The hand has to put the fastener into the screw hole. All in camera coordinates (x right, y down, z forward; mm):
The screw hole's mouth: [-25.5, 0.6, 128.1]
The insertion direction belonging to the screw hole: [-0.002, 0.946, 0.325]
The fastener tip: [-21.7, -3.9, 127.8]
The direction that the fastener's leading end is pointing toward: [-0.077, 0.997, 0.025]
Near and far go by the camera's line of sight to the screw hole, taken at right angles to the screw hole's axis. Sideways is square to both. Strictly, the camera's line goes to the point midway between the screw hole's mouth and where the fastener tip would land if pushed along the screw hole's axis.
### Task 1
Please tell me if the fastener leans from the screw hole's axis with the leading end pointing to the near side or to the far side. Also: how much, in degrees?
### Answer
16° to the near side
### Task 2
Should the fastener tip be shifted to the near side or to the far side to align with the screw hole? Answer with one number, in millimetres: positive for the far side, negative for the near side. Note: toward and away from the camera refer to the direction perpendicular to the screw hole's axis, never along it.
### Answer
-1
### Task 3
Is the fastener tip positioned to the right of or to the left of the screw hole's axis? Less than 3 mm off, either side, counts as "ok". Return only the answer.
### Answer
Right
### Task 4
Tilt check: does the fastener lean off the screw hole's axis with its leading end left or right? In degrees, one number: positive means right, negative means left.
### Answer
-8
